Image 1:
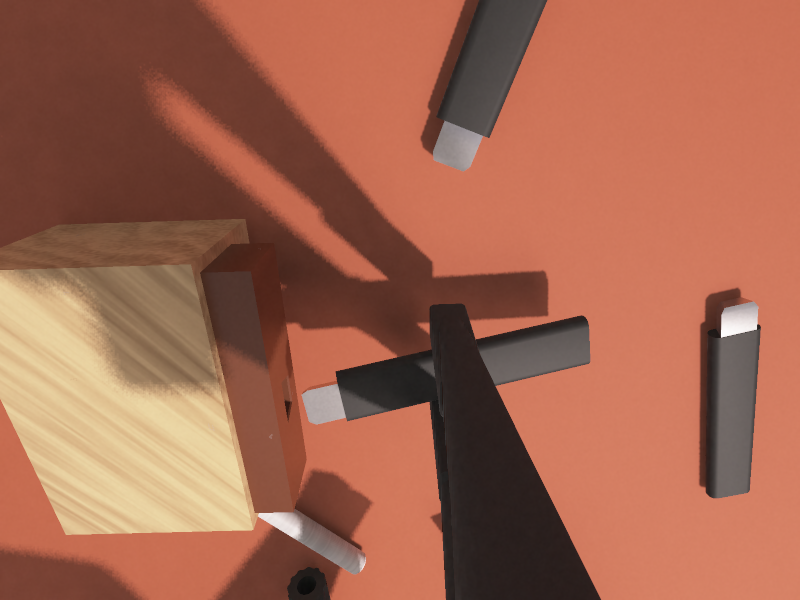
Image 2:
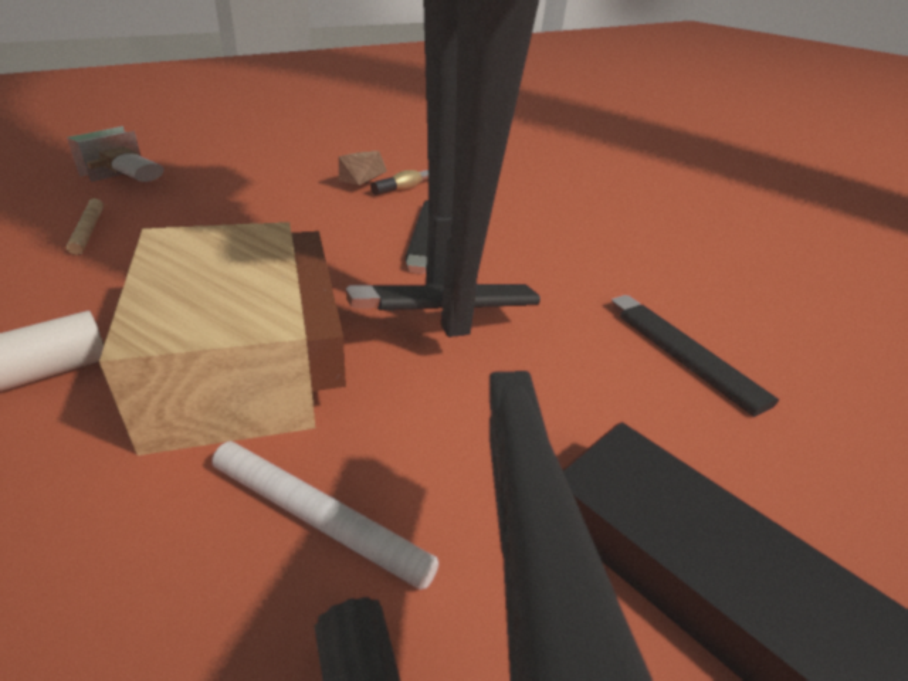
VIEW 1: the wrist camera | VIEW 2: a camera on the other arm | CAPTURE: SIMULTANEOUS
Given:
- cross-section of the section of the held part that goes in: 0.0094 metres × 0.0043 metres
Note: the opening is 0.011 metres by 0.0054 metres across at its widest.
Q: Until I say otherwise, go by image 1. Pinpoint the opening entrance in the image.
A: [287, 395]

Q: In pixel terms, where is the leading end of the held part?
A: [305, 404]

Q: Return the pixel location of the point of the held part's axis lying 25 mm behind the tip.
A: [406, 381]

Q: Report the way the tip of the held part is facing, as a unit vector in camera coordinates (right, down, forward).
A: [-0.97, 0.21, -0.09]

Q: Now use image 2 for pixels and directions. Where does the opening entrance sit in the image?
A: [333, 310]

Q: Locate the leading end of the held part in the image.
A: [348, 298]

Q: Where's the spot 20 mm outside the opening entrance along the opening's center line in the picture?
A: [393, 304]

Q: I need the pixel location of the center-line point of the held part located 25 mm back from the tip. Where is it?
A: [419, 296]

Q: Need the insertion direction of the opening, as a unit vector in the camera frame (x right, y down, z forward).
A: [-0.95, 0.11, -0.28]

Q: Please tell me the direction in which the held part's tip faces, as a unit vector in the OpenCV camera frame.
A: [-0.89, 0.06, -0.46]

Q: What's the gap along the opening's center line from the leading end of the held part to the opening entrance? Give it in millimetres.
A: 5.3 mm

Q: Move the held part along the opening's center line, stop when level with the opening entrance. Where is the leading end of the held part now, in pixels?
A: [332, 299]

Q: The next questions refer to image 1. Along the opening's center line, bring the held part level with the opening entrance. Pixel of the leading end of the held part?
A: [283, 405]

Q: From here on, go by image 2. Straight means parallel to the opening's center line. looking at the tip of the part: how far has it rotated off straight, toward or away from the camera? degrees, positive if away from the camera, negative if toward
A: -11.3°

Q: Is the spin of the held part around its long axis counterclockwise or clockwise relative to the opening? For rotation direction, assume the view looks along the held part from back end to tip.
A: Clockwise

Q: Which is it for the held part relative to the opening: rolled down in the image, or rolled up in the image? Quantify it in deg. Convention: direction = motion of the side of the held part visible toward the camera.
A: 5.9° up

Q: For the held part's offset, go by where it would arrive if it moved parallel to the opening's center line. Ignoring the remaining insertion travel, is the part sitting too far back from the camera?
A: No.

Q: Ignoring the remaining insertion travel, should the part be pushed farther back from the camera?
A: Yes.

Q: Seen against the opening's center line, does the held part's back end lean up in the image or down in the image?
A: Down

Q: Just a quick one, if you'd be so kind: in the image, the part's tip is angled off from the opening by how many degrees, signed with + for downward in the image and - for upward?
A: -3.8°
